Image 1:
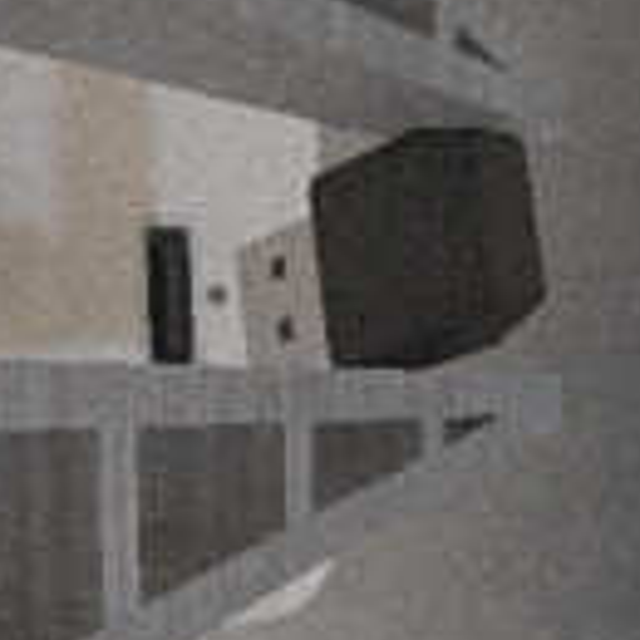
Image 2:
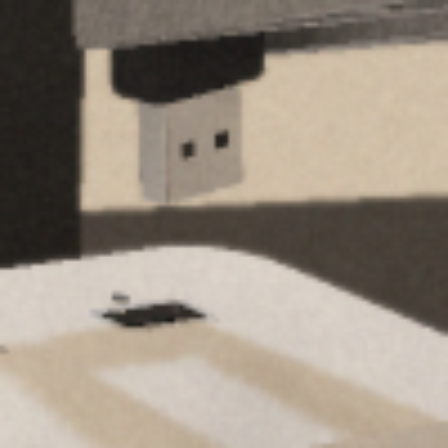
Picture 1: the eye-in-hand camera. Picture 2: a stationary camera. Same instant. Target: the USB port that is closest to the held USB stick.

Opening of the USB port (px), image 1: (169, 295)
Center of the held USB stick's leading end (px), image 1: (259, 319)
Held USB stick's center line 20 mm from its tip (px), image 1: (416, 252)
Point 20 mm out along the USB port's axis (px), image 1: (288, 259)
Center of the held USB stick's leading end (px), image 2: (192, 191)
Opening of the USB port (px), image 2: (153, 315)
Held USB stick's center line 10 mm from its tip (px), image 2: (189, 103)
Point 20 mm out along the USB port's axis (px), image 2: (181, 142)
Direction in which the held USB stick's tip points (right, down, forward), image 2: [0.03, 0.98, 0.19]
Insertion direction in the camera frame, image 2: [-0.16, 0.97, 0.19]
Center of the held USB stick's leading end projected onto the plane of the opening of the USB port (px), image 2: (173, 308)
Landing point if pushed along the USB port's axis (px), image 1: (180, 340)

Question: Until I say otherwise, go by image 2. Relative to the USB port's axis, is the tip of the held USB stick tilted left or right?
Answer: Right

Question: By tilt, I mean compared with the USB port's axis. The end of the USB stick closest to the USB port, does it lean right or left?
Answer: It leans right.

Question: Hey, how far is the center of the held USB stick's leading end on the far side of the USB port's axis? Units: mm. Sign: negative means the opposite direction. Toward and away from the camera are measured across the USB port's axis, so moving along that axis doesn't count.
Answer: +3.6

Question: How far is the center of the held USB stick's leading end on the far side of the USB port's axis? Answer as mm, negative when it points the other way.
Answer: +3.6

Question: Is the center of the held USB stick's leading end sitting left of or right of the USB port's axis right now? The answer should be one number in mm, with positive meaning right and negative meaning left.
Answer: +2.0

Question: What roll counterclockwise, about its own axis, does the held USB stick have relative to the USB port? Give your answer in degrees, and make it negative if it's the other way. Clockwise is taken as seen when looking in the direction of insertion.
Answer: -1
